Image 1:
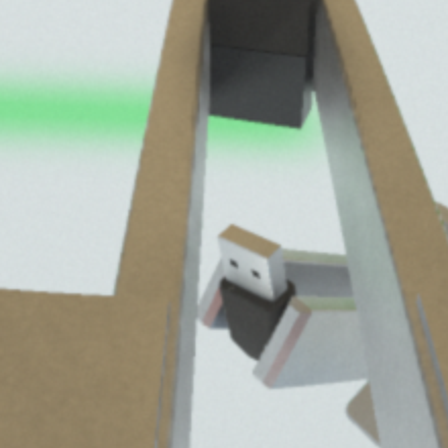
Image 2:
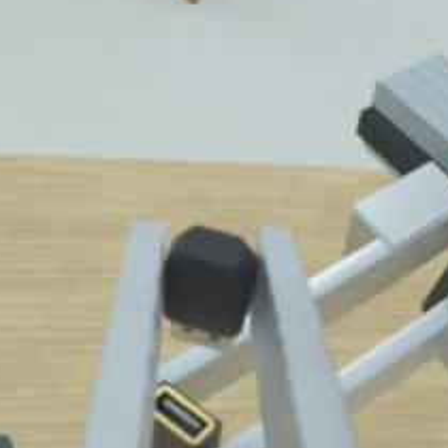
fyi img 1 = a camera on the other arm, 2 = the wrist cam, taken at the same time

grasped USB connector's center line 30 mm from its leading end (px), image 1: (266, 341)
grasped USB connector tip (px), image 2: (203, 335)
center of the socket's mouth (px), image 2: (179, 414)

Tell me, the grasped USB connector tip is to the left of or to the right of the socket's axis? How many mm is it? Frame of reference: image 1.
left, 1.2 mm

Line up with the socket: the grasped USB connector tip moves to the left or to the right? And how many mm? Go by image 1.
right, 1.2 mm

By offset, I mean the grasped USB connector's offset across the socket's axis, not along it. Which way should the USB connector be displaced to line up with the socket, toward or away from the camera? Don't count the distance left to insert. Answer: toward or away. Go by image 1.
away

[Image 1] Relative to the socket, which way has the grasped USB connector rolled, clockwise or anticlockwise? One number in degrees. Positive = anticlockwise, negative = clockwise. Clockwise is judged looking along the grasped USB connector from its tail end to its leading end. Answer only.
23

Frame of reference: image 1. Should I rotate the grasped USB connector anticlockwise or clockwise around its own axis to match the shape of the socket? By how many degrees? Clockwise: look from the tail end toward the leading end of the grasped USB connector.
clockwise, 23 degrees
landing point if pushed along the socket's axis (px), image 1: (253, 124)
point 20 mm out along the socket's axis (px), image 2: (183, 364)
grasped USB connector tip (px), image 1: (248, 240)
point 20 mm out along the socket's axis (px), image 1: (256, 207)

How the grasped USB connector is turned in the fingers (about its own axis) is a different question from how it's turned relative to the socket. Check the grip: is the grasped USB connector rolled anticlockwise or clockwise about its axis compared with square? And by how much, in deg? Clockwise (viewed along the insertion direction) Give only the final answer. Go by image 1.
clockwise, 15 degrees
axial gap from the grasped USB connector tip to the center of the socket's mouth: 24.1 mm
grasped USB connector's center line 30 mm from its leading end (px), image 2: (212, 260)
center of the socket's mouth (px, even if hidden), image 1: (260, 111)

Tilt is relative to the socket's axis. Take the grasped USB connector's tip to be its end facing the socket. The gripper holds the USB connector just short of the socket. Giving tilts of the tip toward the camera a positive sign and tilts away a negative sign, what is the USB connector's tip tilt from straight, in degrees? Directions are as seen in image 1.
+8°

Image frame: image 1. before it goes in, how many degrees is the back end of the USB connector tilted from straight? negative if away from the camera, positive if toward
-8°
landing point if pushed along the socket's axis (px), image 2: (195, 399)

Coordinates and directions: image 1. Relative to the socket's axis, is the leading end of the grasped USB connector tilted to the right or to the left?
left

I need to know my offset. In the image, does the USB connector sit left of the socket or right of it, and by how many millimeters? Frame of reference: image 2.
Right of it, 3.1 mm

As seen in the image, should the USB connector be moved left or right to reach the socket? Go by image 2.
Left
